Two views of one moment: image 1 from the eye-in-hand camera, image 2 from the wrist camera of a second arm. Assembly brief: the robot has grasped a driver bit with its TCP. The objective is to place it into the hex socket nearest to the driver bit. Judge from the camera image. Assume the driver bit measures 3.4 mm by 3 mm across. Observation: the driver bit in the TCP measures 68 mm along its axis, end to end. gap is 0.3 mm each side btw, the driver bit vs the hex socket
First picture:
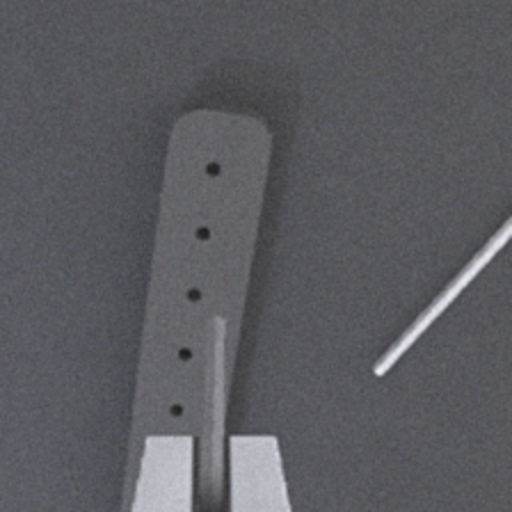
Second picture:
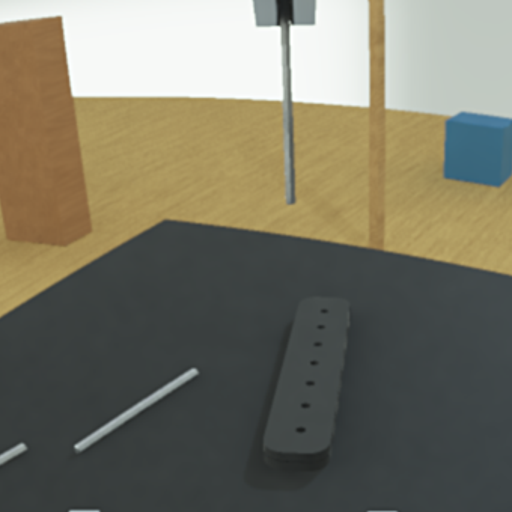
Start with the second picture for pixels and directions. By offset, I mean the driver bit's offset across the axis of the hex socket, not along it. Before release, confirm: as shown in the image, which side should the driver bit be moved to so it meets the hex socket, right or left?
Right
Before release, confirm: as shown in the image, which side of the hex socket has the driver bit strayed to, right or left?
Left
